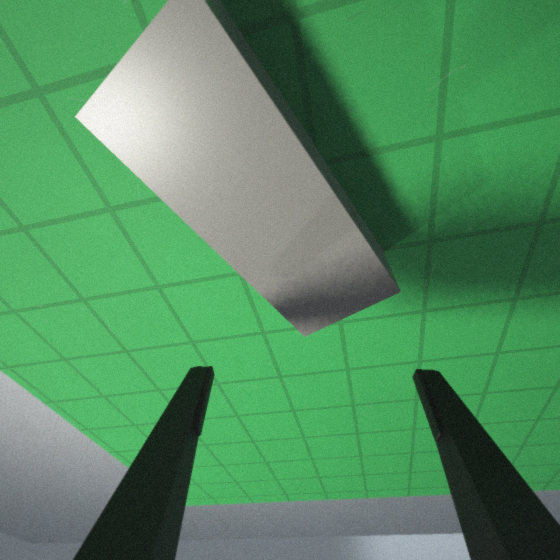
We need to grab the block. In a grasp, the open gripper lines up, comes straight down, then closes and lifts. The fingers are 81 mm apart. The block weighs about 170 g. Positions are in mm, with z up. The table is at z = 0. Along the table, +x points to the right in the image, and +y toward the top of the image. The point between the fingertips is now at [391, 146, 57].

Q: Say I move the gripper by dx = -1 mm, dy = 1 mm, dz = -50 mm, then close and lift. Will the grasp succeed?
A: No

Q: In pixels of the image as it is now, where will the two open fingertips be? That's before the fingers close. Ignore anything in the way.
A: [230, 290] and [383, 291]

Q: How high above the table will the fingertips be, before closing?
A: 7 mm

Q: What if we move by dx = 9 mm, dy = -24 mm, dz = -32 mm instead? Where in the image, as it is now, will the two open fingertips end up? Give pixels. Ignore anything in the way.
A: [247, 346] and [399, 348]

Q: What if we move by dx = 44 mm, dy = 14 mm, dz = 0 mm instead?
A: [324, 349] and [543, 352]
